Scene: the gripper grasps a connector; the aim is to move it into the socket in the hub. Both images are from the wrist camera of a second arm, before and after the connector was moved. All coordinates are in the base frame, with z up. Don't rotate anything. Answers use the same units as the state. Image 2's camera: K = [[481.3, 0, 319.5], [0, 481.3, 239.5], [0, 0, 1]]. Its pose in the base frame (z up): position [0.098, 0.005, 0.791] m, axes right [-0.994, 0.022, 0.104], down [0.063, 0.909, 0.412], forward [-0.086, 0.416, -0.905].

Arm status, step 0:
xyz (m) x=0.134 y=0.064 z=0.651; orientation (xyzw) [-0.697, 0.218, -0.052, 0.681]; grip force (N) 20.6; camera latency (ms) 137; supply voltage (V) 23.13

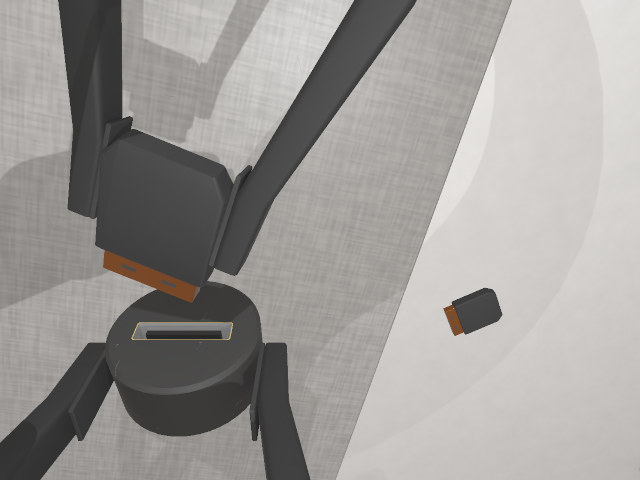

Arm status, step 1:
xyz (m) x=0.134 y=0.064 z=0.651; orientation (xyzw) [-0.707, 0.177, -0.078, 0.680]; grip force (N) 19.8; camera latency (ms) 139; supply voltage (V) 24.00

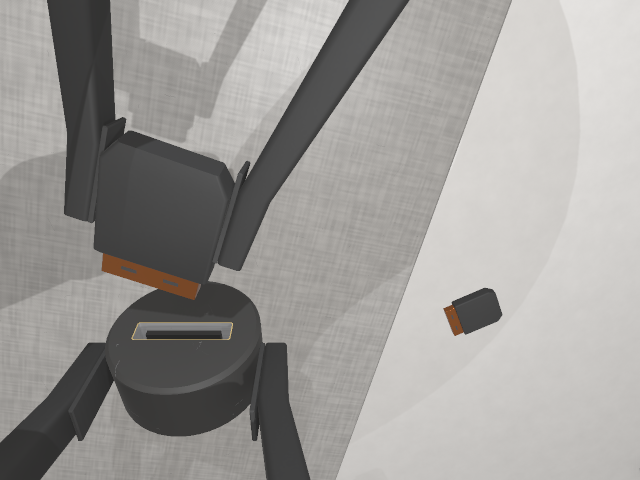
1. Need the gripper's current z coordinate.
0.651

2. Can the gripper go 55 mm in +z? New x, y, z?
x=0.134 y=0.064 z=0.706
